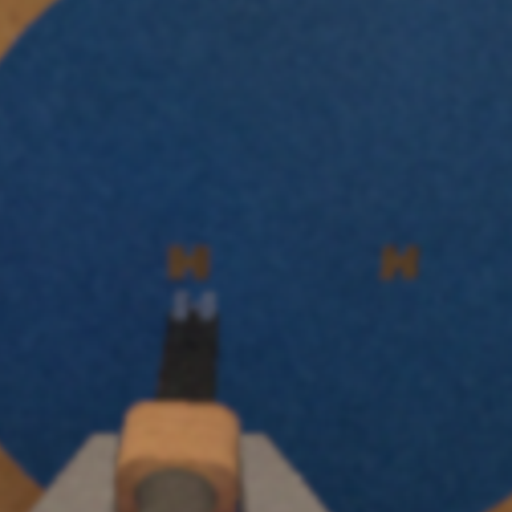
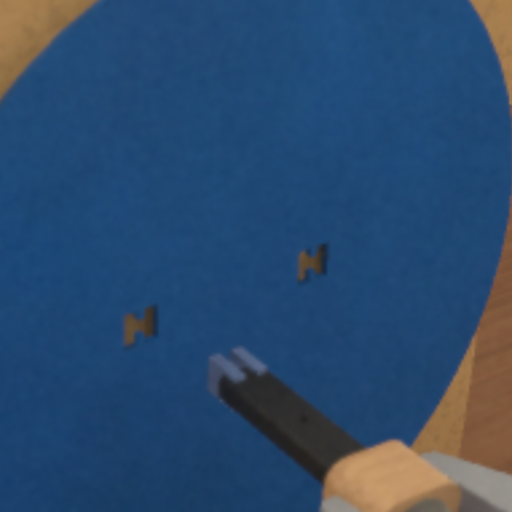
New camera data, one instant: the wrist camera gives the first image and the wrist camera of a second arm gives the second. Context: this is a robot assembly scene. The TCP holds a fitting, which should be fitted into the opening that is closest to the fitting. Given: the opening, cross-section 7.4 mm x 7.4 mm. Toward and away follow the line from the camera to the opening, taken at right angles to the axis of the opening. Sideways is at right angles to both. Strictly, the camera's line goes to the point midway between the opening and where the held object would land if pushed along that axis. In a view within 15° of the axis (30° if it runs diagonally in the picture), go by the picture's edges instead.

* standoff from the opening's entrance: 23.0 mm
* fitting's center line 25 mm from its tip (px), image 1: (187, 389)
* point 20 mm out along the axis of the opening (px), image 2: (208, 375)
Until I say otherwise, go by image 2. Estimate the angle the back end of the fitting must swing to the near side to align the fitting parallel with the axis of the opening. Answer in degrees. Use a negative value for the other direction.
-2.3
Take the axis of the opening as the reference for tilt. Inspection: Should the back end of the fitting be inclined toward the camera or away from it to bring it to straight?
The back end should be inclined 2.3° away from the camera.
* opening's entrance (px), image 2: (141, 327)
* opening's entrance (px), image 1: (189, 264)
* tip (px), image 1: (195, 308)
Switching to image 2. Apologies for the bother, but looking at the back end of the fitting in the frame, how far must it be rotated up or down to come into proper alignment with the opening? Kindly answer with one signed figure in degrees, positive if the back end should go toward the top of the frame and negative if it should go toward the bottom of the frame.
+2.8°
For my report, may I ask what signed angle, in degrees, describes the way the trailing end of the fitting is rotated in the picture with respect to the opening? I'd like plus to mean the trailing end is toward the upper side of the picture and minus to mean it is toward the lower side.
-2.8°
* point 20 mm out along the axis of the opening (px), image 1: (190, 314)
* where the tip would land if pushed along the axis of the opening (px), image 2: (145, 312)
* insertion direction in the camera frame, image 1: [0.00, -0.43, 0.90]
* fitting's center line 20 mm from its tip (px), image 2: (294, 425)
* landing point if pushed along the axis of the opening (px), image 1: (193, 250)
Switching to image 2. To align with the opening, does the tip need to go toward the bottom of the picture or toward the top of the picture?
down
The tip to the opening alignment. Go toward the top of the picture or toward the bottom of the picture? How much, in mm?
2.6 mm down
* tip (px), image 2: (223, 367)
